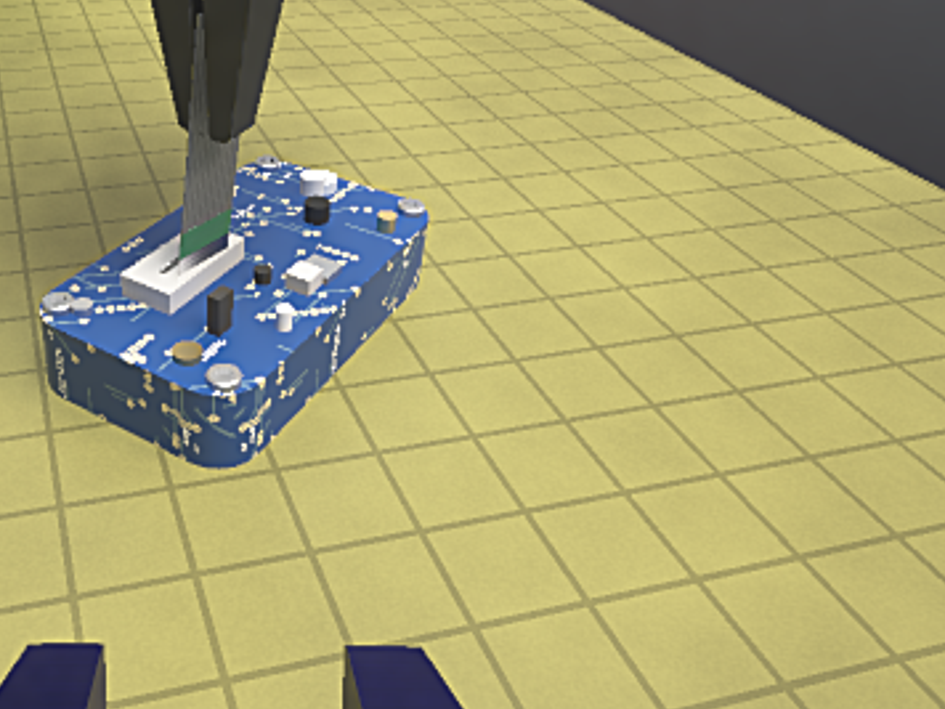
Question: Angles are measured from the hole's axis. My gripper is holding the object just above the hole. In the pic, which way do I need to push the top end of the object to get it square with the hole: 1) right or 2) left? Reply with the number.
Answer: 2

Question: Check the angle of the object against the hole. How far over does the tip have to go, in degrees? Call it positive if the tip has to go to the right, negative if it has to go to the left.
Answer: +4°

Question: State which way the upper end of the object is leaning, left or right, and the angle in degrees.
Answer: Right, 4 degrees

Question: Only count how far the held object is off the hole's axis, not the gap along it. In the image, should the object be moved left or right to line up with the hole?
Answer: Left

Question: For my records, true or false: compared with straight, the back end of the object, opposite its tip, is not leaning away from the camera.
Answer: True

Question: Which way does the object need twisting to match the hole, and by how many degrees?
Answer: Counterclockwise, 7°

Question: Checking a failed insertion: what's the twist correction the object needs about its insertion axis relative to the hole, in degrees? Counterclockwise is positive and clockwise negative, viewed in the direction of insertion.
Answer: 7°

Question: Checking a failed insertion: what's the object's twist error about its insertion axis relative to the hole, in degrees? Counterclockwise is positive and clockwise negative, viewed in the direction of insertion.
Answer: -7°

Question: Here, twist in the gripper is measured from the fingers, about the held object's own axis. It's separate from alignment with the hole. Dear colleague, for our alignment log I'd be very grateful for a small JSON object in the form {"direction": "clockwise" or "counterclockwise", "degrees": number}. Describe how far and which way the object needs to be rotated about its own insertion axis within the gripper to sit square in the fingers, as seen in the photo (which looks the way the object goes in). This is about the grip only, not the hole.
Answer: {"direction": "counterclockwise", "degrees": 7}

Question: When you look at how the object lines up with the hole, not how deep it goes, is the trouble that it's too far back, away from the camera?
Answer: No

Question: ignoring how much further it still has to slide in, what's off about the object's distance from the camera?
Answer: it's too close
